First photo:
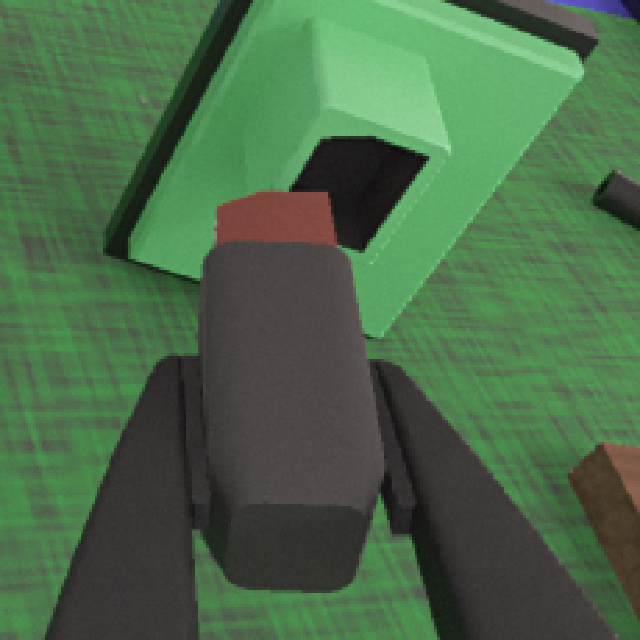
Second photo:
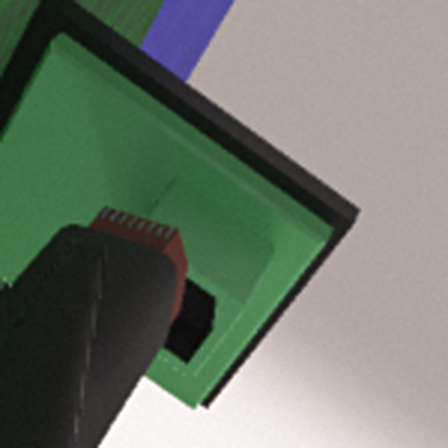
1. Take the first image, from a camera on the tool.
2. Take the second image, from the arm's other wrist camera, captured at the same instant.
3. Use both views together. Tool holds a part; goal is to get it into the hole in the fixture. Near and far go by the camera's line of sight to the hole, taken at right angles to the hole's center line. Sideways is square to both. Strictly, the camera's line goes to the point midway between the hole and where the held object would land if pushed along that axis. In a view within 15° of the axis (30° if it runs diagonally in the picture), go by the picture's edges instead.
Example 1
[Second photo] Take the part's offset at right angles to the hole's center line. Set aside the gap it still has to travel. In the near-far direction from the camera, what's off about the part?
It's too near the camera.

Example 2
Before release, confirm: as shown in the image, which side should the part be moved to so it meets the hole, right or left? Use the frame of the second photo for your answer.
Right

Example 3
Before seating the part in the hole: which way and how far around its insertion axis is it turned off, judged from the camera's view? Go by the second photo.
counterclockwise 21°

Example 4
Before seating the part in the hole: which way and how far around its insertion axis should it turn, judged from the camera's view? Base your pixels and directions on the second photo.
clockwise 21°
